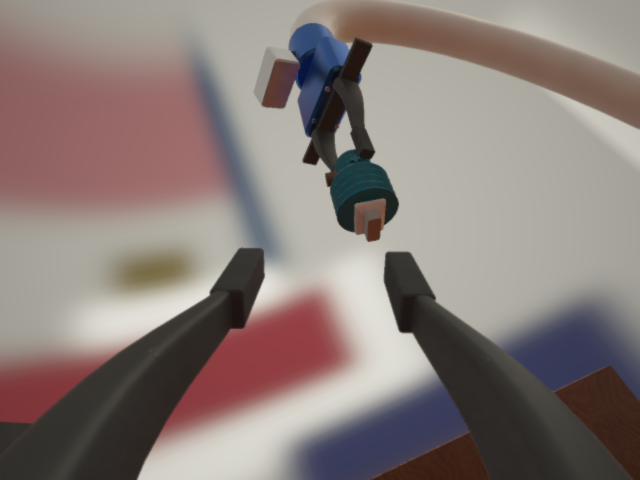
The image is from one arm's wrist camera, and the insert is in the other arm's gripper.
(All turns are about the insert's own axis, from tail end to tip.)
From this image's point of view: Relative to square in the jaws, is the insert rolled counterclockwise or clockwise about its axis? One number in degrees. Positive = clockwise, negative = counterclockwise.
-27
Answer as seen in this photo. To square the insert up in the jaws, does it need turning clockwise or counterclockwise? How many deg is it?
27° clockwise
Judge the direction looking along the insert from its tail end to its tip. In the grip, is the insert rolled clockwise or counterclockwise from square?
Clockwise
